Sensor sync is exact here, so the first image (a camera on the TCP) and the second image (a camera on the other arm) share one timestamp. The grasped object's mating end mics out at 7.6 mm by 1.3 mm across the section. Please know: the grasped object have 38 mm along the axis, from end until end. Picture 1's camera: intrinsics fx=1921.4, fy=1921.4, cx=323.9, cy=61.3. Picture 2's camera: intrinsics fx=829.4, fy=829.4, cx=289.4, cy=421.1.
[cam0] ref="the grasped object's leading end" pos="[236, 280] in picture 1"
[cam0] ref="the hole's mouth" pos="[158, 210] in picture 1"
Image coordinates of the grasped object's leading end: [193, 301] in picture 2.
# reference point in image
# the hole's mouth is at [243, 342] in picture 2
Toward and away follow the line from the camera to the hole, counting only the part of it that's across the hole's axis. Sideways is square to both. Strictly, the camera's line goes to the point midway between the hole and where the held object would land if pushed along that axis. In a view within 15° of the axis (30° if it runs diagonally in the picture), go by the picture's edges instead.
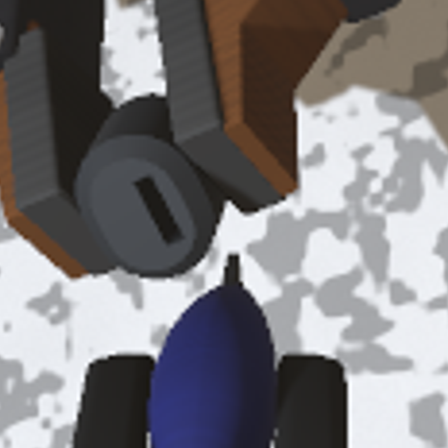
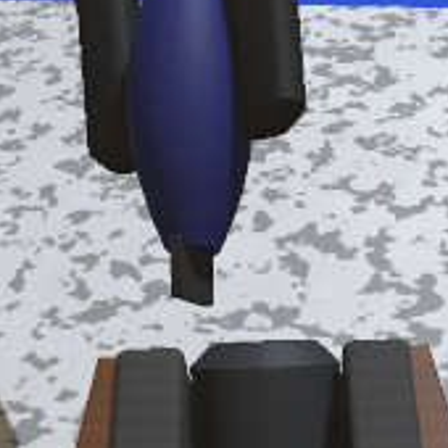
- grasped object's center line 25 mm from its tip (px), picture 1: [211, 417]
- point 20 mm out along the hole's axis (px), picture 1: [125, 286]
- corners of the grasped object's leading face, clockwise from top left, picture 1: [227, 252], [239, 251], [245, 308], [234, 308]
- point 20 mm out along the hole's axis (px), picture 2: [234, 135]
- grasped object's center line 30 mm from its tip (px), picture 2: [191, 33]
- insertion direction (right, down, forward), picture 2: [0.04, 0.99, 0.12]
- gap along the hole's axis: 5 mm
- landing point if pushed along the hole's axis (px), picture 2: [195, 342]
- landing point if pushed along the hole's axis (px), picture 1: [242, 263]

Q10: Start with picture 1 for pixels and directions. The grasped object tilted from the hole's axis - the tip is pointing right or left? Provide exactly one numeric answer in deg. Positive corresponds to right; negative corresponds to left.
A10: -4

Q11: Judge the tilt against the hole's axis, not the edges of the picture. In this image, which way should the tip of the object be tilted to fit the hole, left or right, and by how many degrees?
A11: Right, 4 degrees

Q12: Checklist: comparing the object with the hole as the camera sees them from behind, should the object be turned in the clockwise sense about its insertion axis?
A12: No

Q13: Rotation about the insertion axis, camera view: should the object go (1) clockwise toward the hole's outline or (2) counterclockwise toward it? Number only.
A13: 2

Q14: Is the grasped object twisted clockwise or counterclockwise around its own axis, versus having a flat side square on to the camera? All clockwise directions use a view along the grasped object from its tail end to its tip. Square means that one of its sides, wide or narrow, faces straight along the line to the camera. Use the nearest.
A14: counterclockwise

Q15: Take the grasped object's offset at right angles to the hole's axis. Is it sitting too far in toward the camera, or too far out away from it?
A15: Too far out away from it

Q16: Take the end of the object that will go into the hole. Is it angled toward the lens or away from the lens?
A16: Toward the lens

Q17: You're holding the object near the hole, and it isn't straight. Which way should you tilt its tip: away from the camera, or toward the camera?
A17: away

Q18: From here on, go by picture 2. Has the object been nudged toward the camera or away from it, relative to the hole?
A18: Away from it

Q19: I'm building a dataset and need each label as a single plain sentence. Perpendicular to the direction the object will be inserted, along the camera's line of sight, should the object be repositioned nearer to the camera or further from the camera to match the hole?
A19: It should be repositioned nearer to the camera.

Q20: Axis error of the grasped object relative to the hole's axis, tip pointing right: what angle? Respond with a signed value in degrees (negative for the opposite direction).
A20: -2

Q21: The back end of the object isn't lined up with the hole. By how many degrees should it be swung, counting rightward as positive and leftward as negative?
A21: -2°
